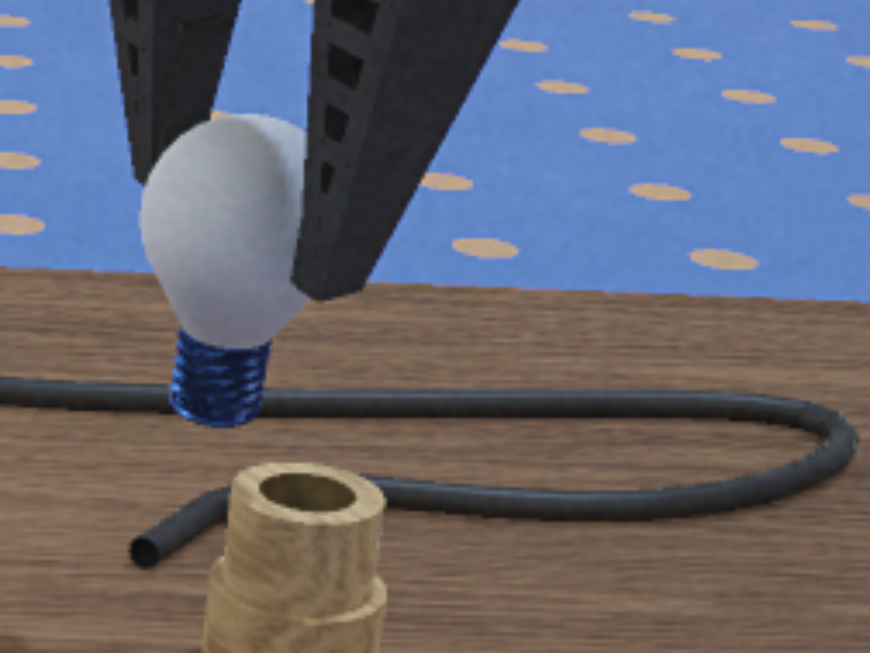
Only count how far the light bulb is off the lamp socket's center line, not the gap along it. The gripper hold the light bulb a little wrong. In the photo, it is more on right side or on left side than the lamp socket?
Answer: Left side

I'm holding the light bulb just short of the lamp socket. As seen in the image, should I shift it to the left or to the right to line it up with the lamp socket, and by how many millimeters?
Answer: To the right, 15.1 mm

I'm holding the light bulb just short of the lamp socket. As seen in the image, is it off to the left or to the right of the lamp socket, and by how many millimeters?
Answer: To the left, 15.1 mm

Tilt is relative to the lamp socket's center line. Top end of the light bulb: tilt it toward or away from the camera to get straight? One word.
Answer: away

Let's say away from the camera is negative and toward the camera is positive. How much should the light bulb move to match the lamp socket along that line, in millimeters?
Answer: +3.8 mm

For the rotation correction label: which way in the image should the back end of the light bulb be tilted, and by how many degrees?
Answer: Left, 3°
